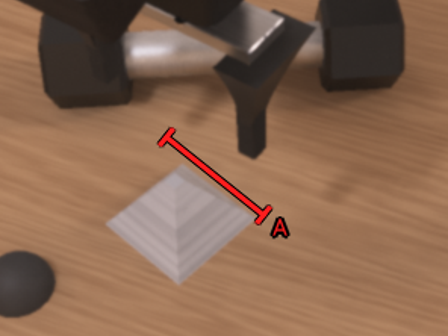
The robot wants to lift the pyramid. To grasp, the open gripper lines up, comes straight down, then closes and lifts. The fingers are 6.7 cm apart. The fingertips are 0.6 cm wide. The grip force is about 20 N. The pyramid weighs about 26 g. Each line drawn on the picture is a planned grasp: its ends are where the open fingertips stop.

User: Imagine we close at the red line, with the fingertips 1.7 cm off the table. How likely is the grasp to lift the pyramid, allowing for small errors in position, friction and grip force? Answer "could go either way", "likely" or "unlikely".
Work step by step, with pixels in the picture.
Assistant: Open fingertips: [166, 137] and [263, 215]
Way in: clear.
Between the pads: nothing. They close 0.5 cm to the side of it.
Answer: unlikely
